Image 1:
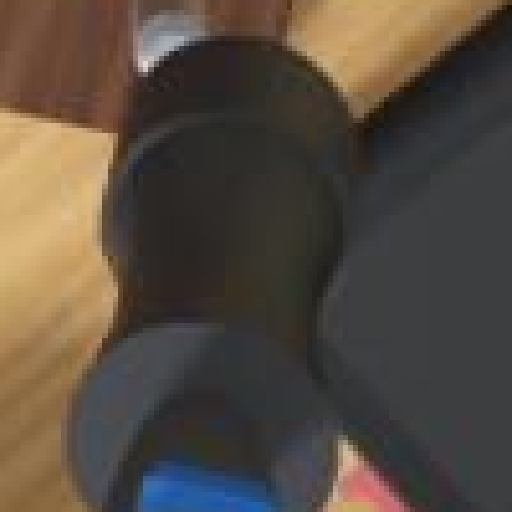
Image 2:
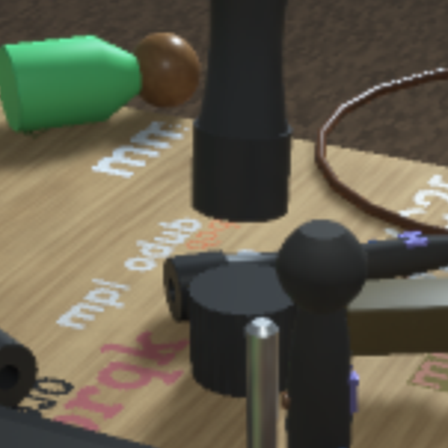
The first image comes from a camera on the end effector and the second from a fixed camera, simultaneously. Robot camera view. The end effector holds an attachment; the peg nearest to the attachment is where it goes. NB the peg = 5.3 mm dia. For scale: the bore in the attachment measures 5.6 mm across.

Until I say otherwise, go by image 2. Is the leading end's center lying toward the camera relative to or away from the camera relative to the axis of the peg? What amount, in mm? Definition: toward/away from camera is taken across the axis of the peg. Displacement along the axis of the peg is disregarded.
1.2 mm toward
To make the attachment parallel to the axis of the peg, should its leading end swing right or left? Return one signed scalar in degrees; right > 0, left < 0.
3
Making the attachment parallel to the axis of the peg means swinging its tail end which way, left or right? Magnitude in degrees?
3° left
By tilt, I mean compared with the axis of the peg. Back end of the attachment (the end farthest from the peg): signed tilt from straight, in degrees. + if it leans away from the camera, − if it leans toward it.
7°
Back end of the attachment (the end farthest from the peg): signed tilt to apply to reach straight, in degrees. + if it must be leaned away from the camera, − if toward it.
-7°
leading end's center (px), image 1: [237, 144]
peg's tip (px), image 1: [173, 53]
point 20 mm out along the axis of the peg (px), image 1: [180, 142]
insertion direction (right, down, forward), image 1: [0.03, -0.20, 0.98]
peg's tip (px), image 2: [261, 322]
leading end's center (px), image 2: [239, 208]
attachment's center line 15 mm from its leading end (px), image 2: [243, 108]
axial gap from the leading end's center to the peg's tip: 19.8 mm
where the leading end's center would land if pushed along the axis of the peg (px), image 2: [241, 325]
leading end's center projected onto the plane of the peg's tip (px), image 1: [223, 56]
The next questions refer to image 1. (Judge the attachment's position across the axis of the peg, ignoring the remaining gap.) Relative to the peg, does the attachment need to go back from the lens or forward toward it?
Forward toward the lens, 0.6 mm.
